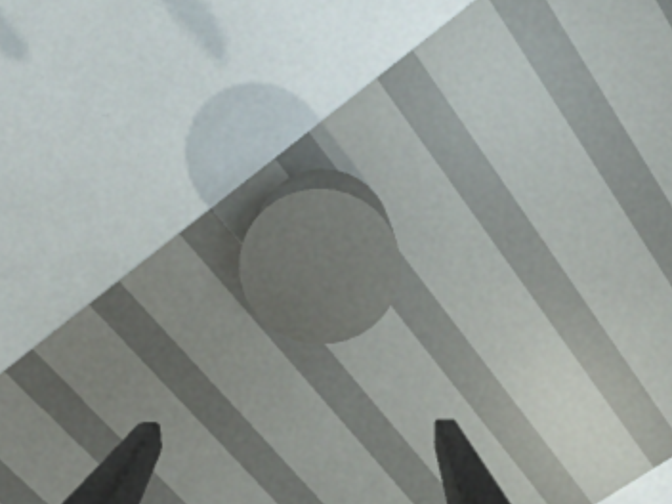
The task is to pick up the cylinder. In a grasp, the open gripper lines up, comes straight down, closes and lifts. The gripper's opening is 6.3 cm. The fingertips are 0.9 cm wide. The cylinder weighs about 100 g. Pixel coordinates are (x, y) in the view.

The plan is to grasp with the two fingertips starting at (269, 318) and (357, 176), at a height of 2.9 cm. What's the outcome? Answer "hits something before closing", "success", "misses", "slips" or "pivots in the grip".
success
